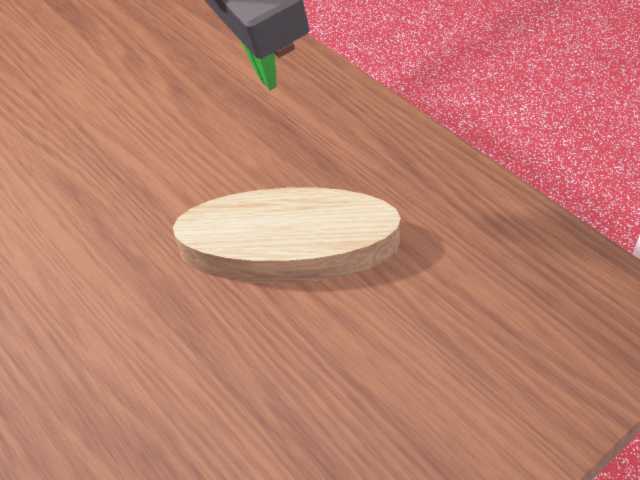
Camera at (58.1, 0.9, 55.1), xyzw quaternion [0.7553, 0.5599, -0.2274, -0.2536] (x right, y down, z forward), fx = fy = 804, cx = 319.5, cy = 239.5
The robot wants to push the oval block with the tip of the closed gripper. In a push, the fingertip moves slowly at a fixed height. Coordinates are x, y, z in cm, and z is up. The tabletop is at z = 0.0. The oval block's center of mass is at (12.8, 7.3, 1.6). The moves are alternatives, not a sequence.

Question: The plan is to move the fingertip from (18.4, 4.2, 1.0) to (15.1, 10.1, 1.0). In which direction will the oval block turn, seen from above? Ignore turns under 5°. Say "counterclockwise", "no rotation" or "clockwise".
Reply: counterclockwise

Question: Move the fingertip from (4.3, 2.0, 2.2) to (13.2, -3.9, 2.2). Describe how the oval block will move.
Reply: It slides, and turns counterclockwise by about 15° (seen from above).

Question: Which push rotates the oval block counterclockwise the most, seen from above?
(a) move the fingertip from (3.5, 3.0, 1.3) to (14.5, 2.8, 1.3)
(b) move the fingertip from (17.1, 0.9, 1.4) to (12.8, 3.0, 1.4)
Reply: (a)
